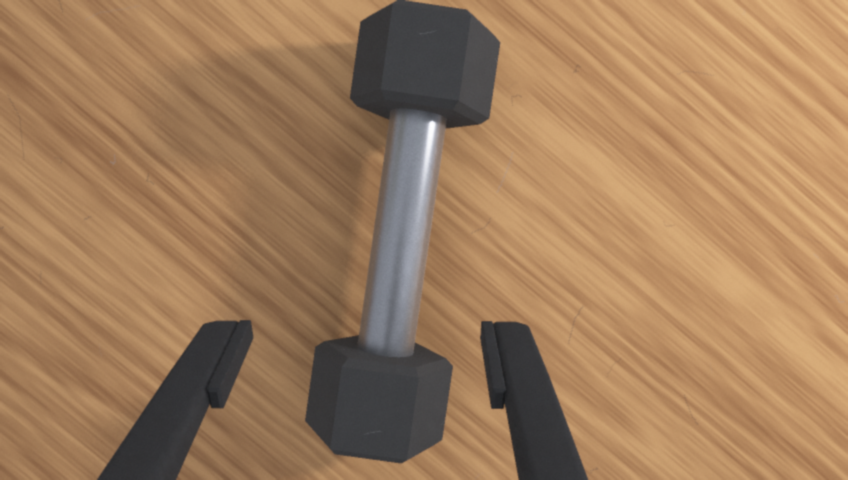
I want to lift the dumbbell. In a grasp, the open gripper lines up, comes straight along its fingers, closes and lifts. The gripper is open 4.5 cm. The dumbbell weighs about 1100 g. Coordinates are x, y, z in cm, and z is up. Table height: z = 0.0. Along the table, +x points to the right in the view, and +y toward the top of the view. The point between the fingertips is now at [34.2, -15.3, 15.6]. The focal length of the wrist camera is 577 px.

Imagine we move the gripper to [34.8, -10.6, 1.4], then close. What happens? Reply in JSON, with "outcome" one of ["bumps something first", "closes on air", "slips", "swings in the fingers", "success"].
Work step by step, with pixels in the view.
Open fingertips: [359, 163] and [461, 164]
Their height above the table: 1.4 cm
Way in: clear.
The fingers overlap it by 2.7 cm from their tips.
Width at the pads: 2.4 cm
Once gripped, the pads press on it about 10° from head-on.
Weight: about 1100 g
Center of mass: [401, 233]
That's more twist than the pads can resist.
Answer: {"outcome": "swings in the fingers"}
